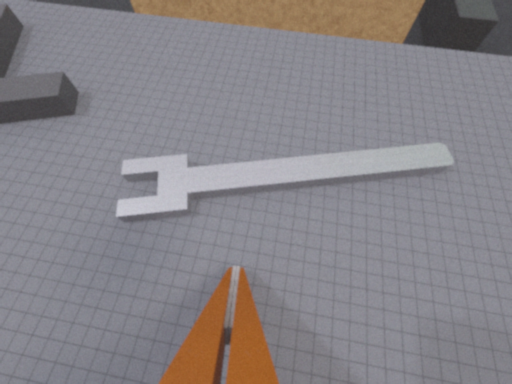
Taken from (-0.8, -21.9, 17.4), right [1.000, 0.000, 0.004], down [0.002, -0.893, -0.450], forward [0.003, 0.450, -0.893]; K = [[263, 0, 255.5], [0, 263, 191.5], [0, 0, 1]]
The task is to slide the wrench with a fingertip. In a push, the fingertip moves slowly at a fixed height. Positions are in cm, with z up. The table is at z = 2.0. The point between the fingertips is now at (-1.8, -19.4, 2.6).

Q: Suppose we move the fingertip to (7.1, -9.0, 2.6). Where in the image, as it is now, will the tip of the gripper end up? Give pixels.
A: (364, 124)

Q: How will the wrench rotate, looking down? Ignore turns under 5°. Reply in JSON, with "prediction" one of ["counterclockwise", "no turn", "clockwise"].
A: {"prediction": "counterclockwise"}

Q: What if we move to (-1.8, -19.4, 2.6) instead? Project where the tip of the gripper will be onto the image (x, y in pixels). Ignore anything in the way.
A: (236, 273)
